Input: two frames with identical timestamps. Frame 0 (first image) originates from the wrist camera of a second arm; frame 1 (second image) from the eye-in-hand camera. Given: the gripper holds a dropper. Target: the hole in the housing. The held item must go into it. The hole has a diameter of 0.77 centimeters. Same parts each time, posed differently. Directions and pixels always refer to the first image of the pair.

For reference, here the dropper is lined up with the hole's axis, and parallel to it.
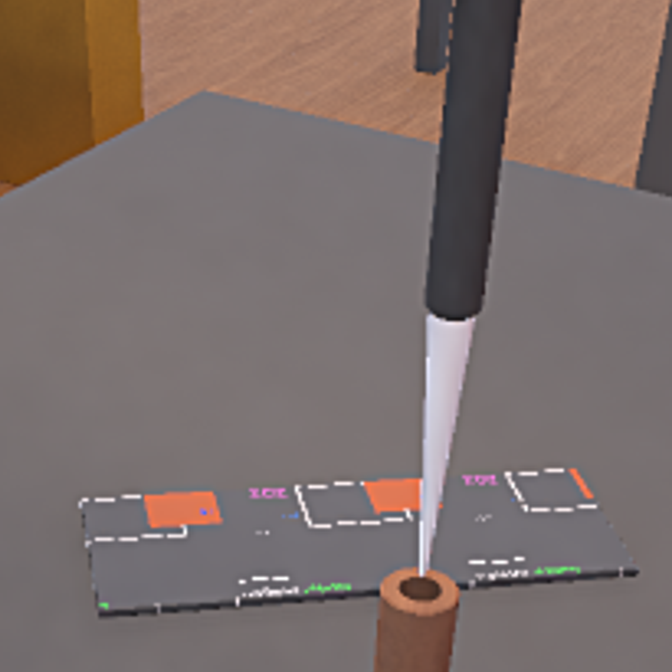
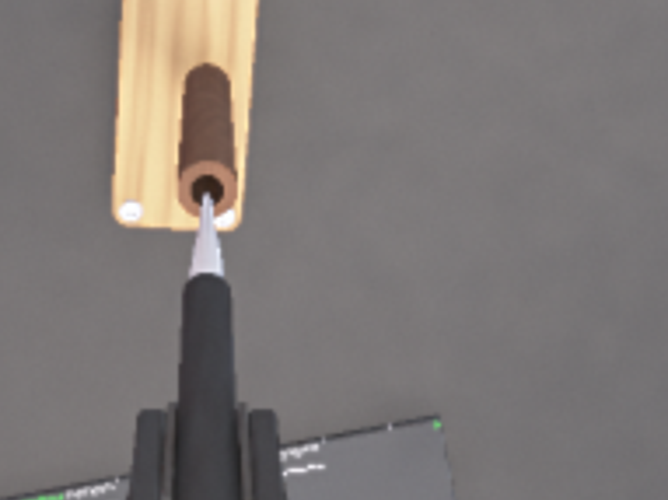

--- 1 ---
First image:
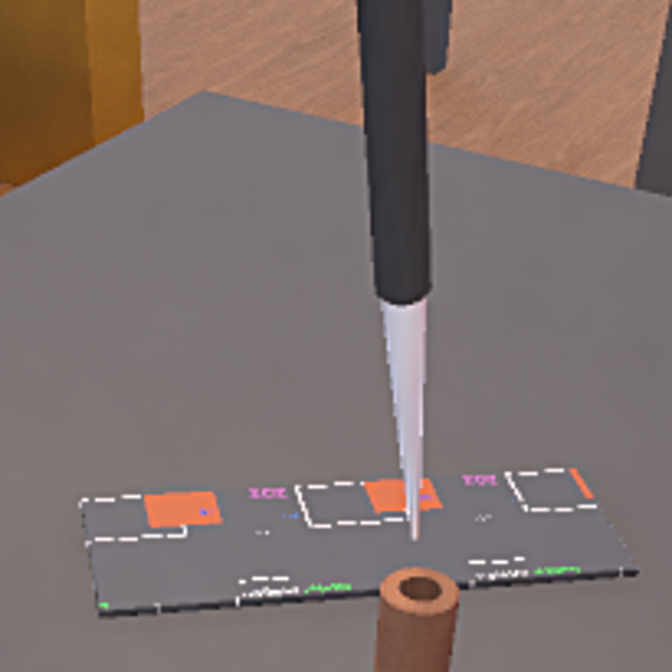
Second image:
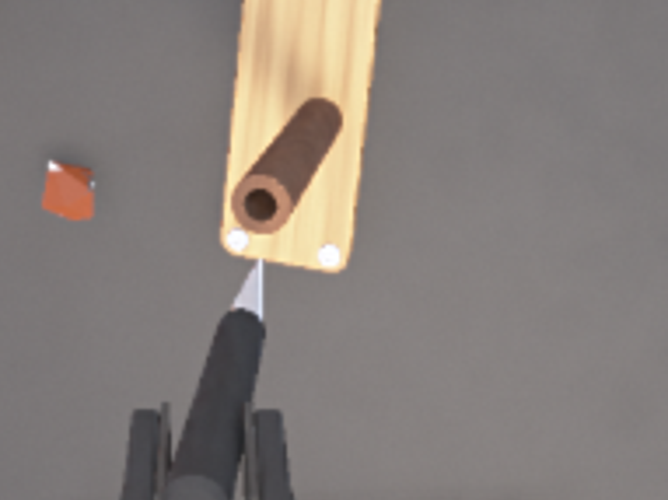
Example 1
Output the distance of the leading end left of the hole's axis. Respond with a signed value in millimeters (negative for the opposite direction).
+2
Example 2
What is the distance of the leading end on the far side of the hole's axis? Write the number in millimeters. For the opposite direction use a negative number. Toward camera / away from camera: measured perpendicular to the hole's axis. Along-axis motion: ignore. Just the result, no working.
+12
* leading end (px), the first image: [414, 536]
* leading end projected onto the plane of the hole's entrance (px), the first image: [413, 549]
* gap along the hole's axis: 3 mm
